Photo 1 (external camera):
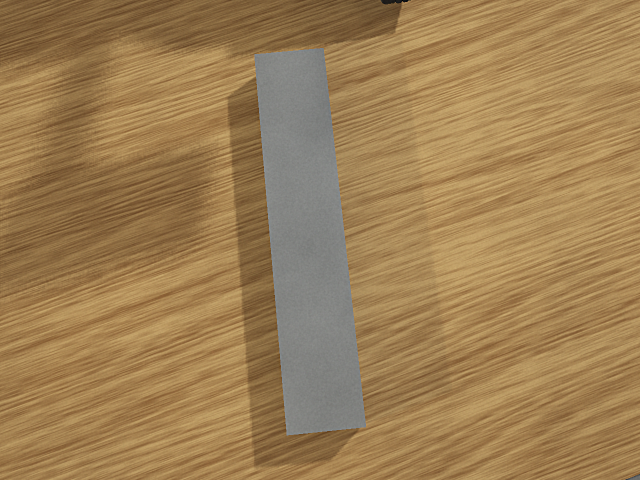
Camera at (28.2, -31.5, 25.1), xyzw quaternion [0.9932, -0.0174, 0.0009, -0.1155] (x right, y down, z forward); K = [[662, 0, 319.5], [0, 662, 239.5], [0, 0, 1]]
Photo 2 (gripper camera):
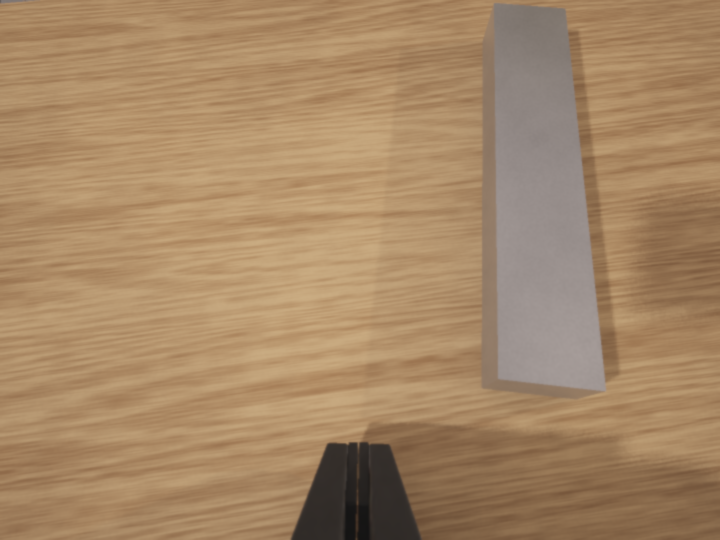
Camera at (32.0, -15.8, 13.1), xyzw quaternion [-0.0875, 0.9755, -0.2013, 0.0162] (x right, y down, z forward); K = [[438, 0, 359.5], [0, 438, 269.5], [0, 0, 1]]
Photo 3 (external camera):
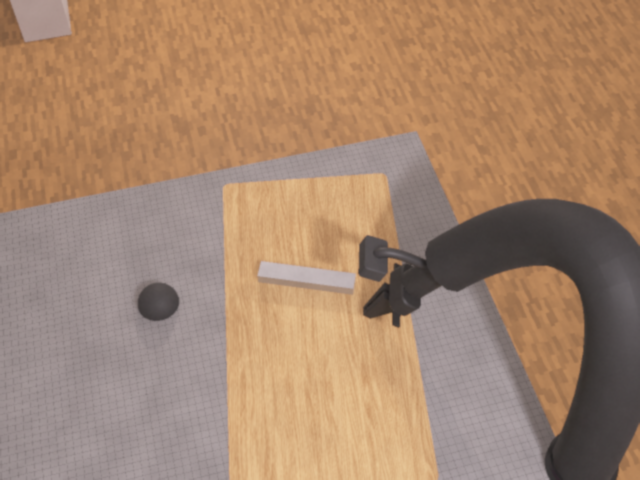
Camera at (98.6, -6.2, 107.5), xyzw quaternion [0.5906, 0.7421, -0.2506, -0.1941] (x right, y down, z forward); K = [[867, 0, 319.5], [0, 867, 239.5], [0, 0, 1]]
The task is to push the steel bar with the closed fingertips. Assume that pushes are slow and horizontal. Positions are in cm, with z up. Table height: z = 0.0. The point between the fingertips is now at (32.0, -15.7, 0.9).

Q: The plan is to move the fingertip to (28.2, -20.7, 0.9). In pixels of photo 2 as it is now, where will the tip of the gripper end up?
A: (516, 306)

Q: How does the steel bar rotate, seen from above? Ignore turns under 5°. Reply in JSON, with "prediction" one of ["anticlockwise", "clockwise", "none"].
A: {"prediction": "anticlockwise"}
